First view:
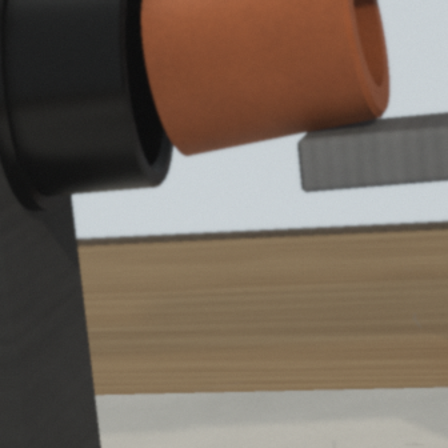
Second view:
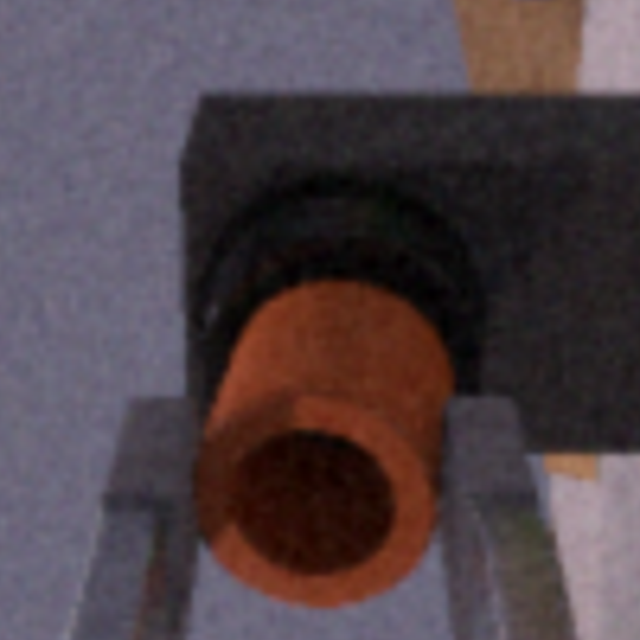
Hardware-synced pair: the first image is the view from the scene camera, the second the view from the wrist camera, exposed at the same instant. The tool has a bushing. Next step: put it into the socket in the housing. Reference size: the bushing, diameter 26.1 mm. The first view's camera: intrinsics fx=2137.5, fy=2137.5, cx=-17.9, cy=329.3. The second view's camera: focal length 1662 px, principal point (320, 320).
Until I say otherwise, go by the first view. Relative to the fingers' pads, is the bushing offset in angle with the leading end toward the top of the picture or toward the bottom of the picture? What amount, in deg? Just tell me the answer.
Down, 7°
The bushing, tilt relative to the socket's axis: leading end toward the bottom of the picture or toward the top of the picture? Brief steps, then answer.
Leading end at (171, 68)
20 mm back along its center line: (304, 39)
If it were straight, that would be at (308, 55)
The difference has a component of 15.5 px toward the top of the picture
At about 7.05 px/mm, that's 15.5 / 7.05 = 2.2 mm
Its tail end leans asin(2.2 / 20) = 6° that way, so its leading end points toward the bottom of the picture
Answer: Down
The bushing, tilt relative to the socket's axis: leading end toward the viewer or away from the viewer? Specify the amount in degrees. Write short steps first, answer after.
If it were straight, the bushing would be seen about 78° from end-on
It's seen about 75° from end-on
Its tail end leans 78 - 75 = 3° toward the viewer, so its leading end points away from the viewer
Answer: Away, 3°
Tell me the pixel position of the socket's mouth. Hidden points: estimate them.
(150, 70)
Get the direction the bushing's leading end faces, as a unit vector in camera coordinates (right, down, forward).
[-0.92, 0.16, 0.37]
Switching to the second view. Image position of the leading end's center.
(341, 382)
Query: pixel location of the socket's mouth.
(341, 368)
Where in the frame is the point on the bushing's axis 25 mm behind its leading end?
(317, 484)
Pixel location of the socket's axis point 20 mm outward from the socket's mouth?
(343, 437)
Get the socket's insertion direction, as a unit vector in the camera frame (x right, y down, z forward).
[0.00, -0.35, 0.94]
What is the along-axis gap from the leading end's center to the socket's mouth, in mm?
3.3 mm
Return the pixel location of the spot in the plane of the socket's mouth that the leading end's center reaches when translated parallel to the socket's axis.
(341, 371)
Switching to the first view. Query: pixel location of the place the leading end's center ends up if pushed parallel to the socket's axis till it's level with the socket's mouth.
(149, 71)
